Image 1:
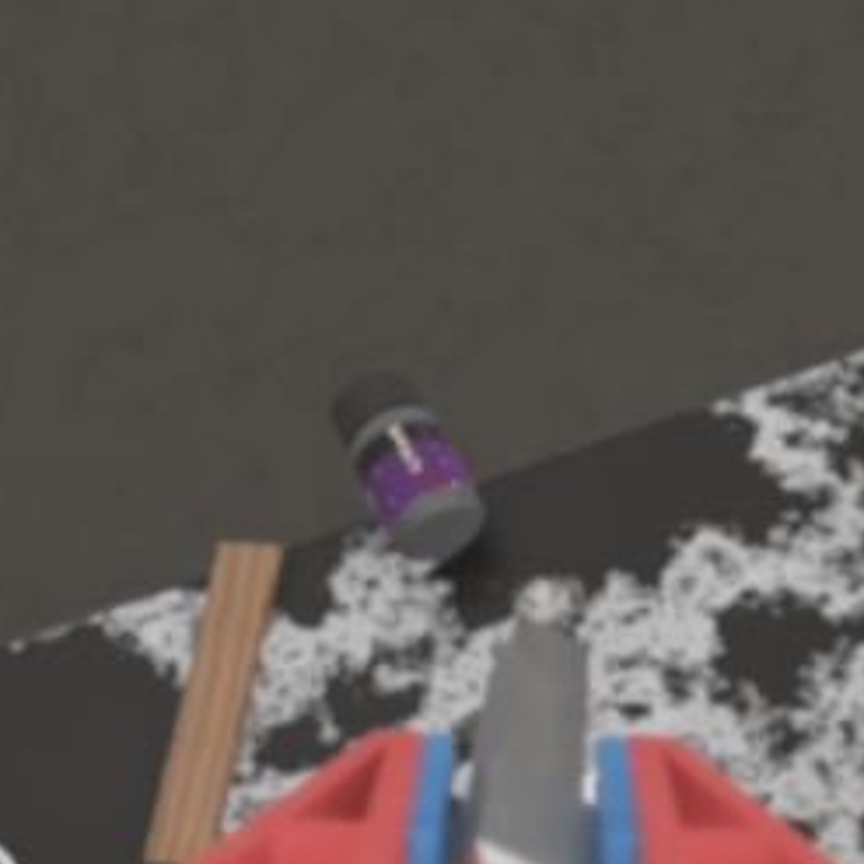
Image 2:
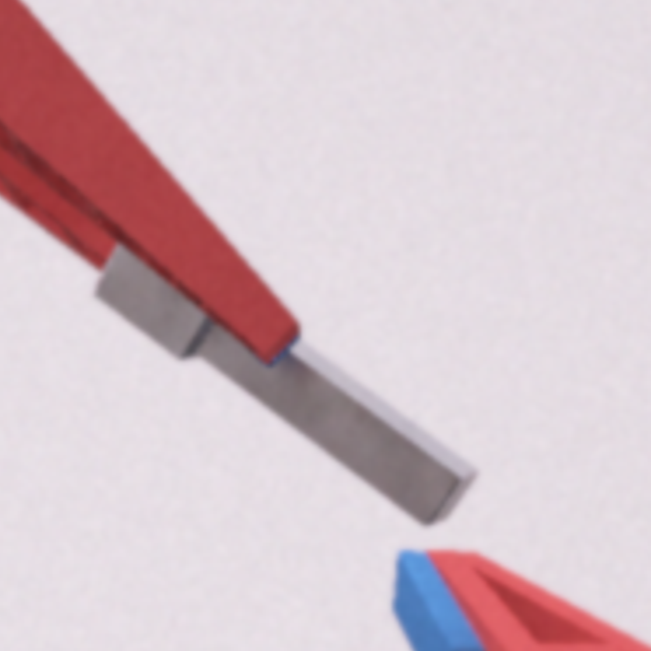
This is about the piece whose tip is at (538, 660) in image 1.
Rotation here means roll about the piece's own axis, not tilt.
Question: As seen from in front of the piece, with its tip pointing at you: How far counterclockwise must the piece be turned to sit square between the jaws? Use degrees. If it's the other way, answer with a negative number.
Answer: -26.1

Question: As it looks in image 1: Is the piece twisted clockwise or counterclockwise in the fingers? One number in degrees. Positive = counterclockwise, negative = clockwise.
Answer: -26.1
